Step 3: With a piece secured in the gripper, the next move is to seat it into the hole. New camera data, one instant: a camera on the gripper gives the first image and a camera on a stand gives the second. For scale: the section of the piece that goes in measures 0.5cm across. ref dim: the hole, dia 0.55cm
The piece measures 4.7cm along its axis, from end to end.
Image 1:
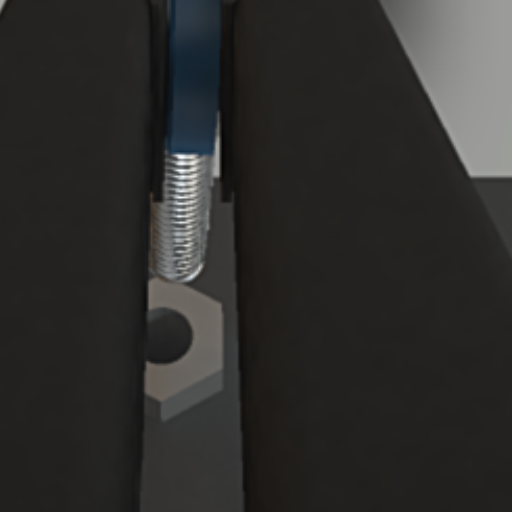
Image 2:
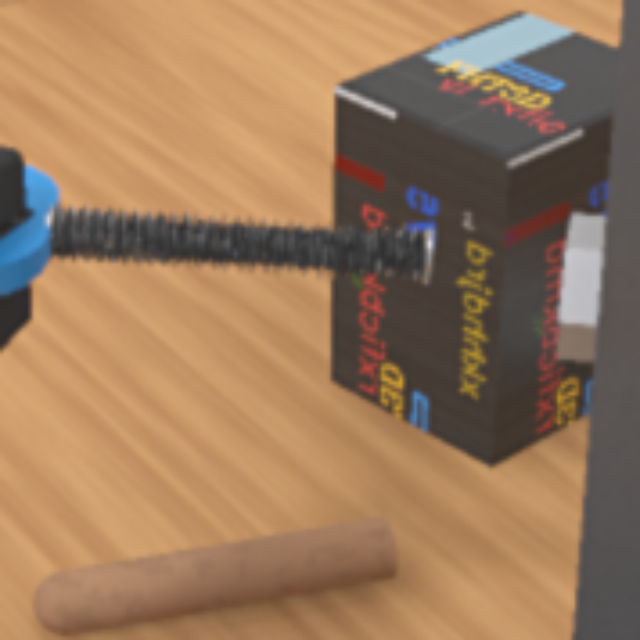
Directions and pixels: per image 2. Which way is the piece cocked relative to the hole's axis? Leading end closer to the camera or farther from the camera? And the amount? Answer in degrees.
7 degrees farther
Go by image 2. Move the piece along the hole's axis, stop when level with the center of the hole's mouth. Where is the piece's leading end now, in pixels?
(566, 268)
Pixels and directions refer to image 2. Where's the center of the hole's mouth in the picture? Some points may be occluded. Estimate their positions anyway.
(565, 286)
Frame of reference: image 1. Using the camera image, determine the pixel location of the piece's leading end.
(175, 257)
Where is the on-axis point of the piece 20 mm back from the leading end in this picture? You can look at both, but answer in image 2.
(197, 241)
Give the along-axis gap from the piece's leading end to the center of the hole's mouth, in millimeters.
11.5
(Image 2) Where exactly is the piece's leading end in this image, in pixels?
(431, 256)
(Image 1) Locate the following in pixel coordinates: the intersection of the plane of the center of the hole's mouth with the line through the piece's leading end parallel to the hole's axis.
(176, 327)
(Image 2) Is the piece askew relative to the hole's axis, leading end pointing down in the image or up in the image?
Up
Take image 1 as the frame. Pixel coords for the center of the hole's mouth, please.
(161, 335)
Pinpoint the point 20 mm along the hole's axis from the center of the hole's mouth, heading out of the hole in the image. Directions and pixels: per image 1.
(158, 208)
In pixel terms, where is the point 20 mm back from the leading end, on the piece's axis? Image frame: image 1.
(182, 143)
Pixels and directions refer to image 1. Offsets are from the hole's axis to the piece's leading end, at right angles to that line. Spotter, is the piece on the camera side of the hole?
No
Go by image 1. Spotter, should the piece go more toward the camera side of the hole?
Yes
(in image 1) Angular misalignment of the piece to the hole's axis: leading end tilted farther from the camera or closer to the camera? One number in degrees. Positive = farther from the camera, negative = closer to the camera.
7
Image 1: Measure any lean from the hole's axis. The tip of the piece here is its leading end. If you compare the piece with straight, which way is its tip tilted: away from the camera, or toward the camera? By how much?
Away from the camera, 7 degrees
